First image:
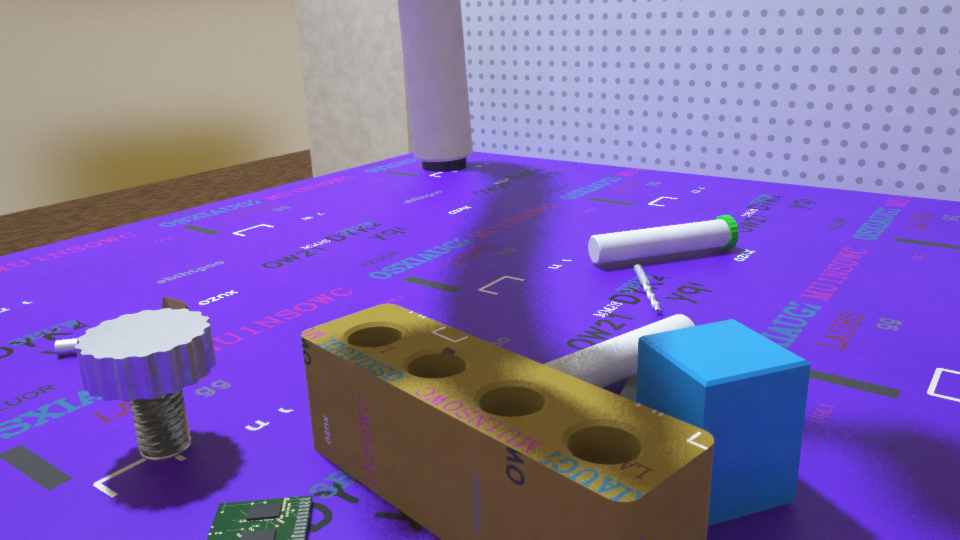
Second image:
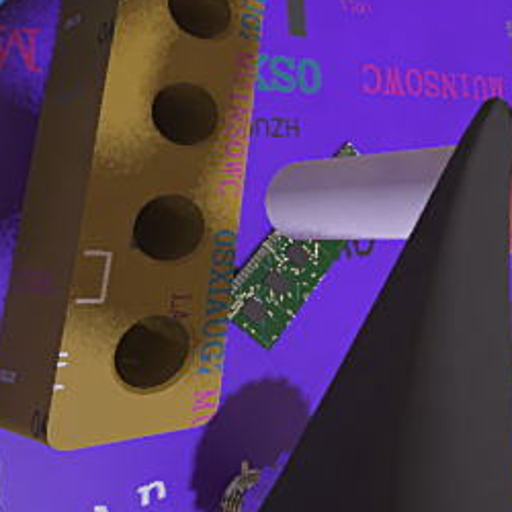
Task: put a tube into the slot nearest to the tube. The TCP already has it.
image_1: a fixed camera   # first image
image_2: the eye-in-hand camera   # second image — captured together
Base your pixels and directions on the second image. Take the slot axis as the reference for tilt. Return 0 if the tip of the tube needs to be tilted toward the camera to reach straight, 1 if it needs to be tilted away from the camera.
1
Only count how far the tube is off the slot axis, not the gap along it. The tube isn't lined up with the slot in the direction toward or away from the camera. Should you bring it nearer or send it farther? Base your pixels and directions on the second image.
Farther
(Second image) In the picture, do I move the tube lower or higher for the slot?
Move it lower in the picture.
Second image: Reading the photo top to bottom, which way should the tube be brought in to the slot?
Toward the bottom
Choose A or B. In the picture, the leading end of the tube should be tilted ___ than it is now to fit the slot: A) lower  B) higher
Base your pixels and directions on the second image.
A
